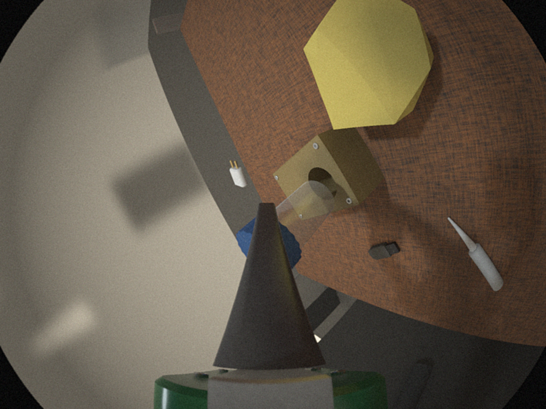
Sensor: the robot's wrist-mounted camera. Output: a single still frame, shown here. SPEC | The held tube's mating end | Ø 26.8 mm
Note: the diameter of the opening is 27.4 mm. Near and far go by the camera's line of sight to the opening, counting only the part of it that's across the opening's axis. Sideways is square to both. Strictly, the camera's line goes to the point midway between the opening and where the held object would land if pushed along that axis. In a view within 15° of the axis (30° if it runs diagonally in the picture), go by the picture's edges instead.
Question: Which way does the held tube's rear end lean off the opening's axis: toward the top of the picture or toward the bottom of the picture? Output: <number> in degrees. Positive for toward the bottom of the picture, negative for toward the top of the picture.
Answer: 6
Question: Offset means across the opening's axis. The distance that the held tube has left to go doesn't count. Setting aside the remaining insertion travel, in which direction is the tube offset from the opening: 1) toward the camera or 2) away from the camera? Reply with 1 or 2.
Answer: 1
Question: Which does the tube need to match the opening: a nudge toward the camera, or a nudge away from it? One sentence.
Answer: It needs a nudge away from the camera.
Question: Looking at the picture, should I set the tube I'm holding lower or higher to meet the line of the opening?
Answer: higher
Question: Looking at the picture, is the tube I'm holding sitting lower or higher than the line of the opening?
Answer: lower
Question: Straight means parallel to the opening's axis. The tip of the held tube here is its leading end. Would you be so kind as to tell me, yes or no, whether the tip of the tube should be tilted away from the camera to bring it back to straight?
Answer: No
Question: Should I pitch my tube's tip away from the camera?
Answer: No.
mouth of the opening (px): (321, 184)
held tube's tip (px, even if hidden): (317, 197)
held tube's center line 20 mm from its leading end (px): (301, 214)
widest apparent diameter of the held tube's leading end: 35 px
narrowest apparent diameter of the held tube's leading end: 25 px
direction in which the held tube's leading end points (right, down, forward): [0.63, -0.53, 0.56]
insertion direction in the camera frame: [0.75, -0.49, 0.44]
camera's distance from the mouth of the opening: 14.5 cm
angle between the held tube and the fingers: 41°
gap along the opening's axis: 16 mm
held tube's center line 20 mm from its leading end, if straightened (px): (297, 212)
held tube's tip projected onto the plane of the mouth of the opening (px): (330, 187)
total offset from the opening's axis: 8 mm
